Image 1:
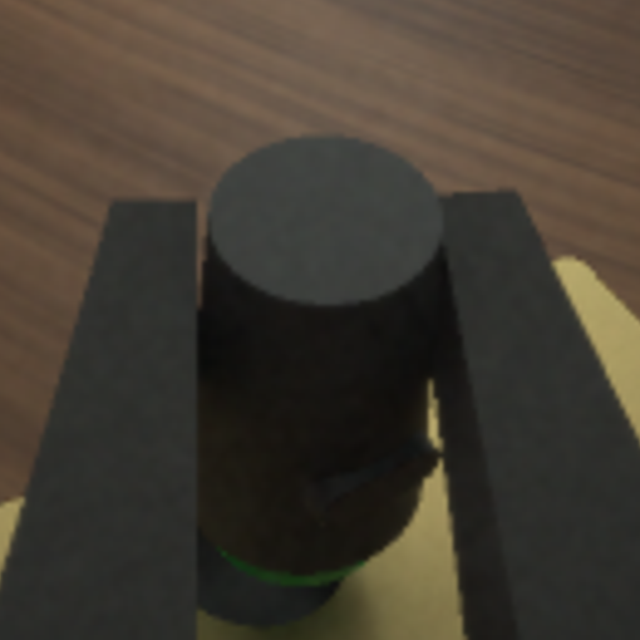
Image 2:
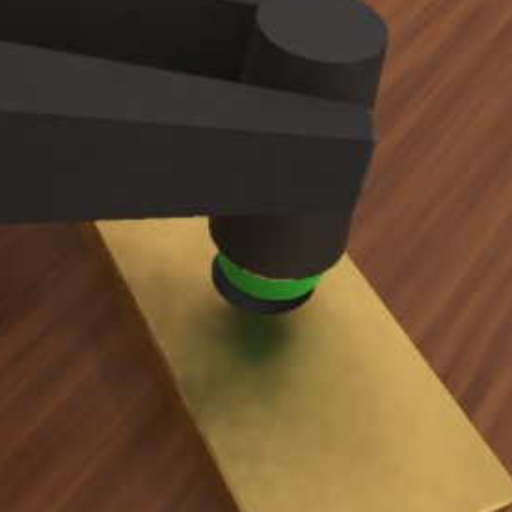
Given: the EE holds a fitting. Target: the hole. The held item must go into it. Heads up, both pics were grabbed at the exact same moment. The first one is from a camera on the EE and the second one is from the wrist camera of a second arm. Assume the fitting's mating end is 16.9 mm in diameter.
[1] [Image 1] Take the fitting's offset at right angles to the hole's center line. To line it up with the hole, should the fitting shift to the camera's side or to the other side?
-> the camera's side
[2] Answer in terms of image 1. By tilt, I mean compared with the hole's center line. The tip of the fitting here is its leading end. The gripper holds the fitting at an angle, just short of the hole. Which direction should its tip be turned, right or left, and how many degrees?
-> Left, 1.6 degrees
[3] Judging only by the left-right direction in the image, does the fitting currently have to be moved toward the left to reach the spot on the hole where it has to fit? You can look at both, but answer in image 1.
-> Yes
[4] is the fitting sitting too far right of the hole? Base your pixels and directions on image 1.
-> yes
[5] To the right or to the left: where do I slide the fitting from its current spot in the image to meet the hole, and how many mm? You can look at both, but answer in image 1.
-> To the left, 3.2 mm
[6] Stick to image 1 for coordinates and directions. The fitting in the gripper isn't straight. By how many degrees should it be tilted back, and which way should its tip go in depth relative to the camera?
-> 2.2°, tip away from the camera
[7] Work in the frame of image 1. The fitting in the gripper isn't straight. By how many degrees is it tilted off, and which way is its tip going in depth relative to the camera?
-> 2.2°, tip toward the camera
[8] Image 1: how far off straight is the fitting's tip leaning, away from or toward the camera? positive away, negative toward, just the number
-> -2.2°
